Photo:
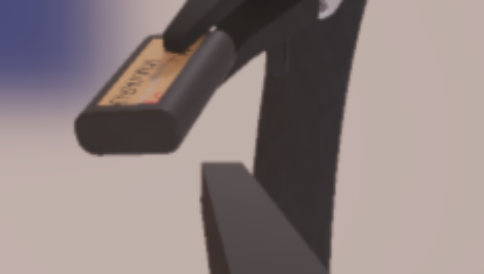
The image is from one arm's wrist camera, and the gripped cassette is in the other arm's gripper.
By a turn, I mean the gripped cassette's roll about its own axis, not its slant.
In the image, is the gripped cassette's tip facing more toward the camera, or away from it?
toward
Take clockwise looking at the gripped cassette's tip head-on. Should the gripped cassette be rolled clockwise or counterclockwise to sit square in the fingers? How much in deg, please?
clockwise, 9.4 degrees
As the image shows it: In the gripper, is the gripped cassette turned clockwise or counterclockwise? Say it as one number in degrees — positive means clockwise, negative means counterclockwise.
-9.4
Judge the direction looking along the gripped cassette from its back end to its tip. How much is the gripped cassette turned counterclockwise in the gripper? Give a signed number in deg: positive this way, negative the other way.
-9.4
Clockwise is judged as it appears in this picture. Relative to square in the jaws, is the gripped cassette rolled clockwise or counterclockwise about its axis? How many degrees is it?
counterclockwise, 9.4 degrees
